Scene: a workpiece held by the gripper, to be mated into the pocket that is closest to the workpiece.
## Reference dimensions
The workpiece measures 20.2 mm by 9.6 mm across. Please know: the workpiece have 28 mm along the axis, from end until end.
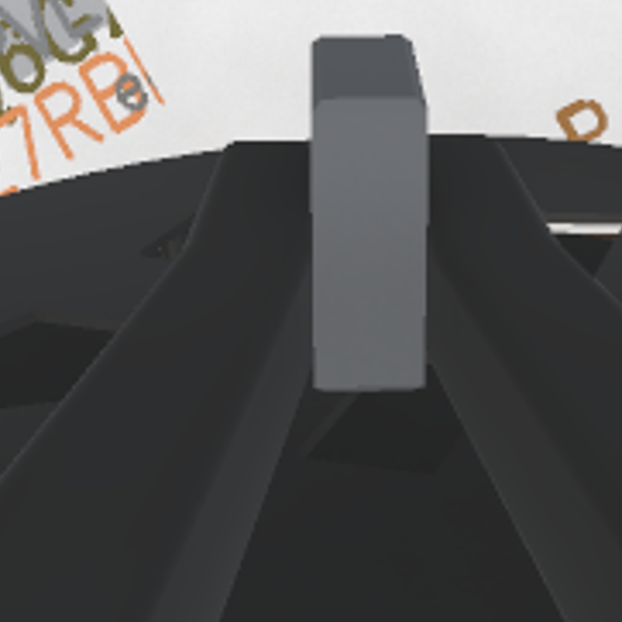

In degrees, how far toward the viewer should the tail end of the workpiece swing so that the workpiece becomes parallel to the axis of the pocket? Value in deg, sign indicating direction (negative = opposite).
-4
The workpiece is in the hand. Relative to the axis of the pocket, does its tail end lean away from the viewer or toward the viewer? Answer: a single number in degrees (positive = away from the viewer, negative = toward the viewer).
-4
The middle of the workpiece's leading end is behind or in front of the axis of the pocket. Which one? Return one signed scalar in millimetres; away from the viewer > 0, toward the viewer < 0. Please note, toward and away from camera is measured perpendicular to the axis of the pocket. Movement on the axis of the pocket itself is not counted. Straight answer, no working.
-0.7
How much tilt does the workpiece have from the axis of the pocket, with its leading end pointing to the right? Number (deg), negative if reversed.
-5
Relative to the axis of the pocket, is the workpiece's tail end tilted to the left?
no
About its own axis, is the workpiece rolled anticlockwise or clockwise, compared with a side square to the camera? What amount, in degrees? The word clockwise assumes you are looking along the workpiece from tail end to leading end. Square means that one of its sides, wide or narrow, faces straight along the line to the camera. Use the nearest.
2° anticlockwise
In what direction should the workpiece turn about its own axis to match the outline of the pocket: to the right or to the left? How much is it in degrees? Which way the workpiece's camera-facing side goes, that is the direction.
24° left
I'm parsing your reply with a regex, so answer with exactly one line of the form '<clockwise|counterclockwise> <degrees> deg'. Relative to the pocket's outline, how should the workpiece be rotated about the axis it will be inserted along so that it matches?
clockwise 24 deg
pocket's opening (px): (408, 405)
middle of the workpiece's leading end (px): (365, 342)
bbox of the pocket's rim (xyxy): [291, 347, 512, 474]
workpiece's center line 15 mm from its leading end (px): (365, 197)
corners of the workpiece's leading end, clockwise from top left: (323, 299), (400, 298), (411, 390), (325, 391)
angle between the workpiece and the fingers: 90°
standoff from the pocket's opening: 7.5 mm
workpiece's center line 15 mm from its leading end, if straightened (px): (351, 194)
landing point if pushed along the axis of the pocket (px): (371, 411)
